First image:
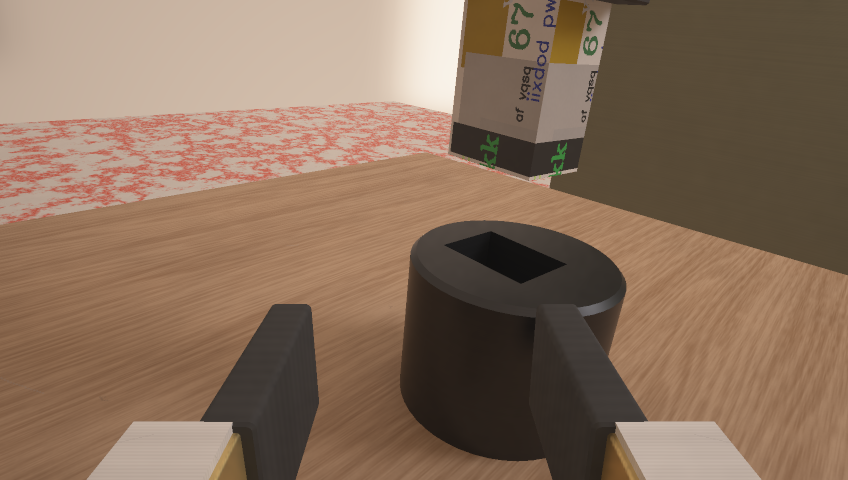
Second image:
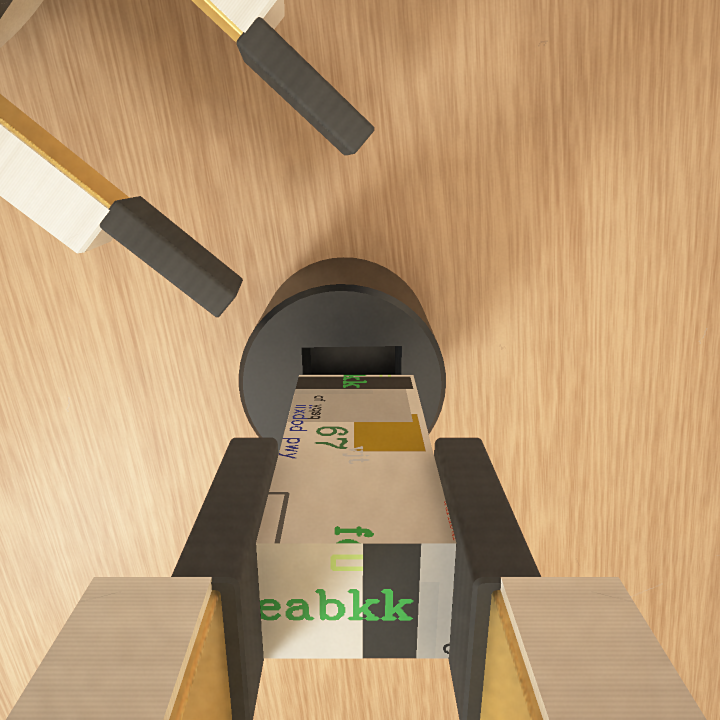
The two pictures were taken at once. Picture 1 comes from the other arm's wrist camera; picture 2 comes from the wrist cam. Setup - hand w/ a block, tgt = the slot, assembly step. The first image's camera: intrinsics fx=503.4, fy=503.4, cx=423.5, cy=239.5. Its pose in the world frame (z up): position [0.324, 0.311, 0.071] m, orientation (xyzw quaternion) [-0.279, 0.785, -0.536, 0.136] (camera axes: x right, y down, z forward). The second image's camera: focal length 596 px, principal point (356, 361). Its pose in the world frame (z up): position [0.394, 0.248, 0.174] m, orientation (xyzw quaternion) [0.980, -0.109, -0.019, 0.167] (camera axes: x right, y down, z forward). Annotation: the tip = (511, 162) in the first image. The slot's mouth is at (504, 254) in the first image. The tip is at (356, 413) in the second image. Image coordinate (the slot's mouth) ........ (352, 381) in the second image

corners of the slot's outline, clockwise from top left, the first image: (443, 245), (490, 231), (567, 264), (521, 283)
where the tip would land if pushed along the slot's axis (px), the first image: (496, 254)

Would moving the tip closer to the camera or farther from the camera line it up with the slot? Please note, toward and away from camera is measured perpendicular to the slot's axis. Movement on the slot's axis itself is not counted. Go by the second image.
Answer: farther
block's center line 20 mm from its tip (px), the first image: (523, 84)
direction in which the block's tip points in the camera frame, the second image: [0.00, -0.33, 0.94]
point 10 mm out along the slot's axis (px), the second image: (352, 394)
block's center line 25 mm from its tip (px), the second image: (356, 463)

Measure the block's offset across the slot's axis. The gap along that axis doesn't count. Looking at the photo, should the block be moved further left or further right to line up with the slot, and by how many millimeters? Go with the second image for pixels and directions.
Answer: Further left, 1 mm

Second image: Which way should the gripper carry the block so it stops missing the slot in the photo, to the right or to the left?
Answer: It should carry it to the left.
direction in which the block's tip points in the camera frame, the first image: [-0.09, 0.92, 0.39]
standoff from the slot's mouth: 27 mm
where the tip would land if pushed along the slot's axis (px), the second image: (356, 375)

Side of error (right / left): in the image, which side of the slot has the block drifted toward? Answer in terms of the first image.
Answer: Left
